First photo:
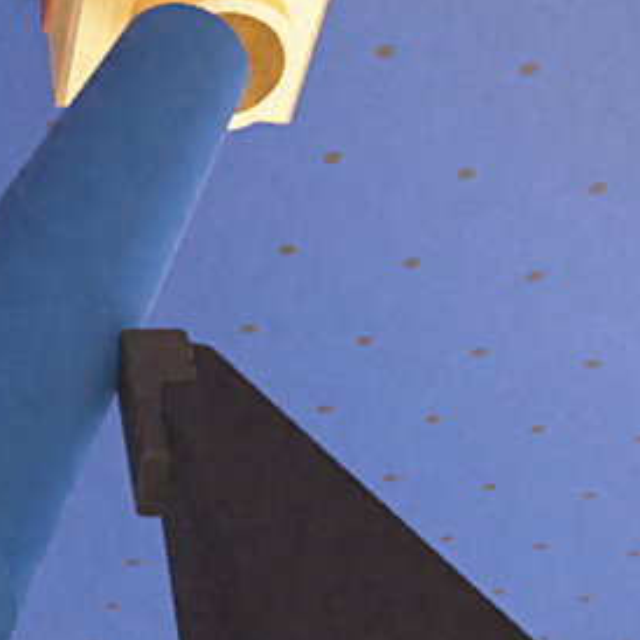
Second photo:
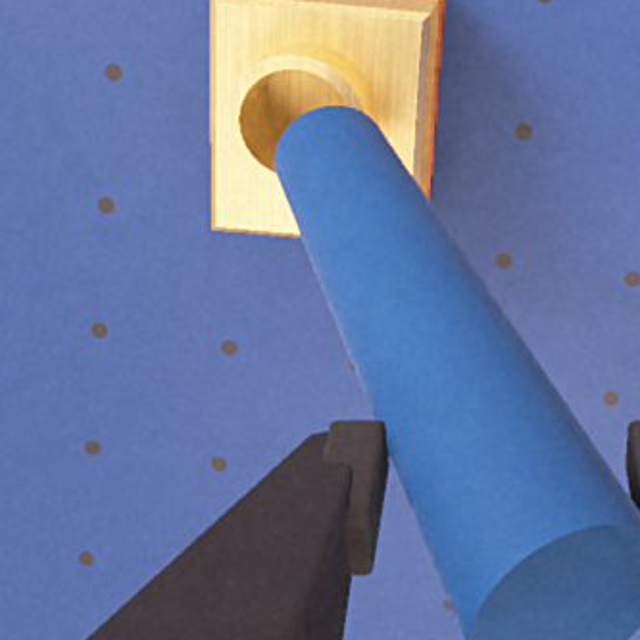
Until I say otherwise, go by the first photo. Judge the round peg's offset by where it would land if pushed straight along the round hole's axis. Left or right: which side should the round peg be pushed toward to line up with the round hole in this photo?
right
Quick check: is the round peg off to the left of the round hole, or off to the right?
It's off to the left.
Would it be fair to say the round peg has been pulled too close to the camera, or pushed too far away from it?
pulled
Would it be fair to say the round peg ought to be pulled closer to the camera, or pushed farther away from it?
pushed
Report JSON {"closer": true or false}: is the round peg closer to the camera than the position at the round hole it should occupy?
{"closer": true}
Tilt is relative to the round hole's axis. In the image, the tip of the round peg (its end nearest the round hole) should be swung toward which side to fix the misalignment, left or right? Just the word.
left
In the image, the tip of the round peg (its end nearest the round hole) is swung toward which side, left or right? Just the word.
right
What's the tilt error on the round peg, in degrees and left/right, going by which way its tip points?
17.3° right
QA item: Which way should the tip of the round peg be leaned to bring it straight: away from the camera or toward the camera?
The tip should be leaned 17.3° toward the camera.
